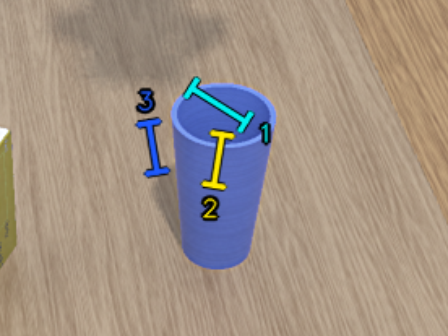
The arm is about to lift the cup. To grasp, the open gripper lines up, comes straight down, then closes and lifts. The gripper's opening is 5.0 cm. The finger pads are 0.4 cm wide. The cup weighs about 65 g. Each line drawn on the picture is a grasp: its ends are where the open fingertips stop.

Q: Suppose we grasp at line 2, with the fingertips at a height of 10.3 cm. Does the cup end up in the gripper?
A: Yes
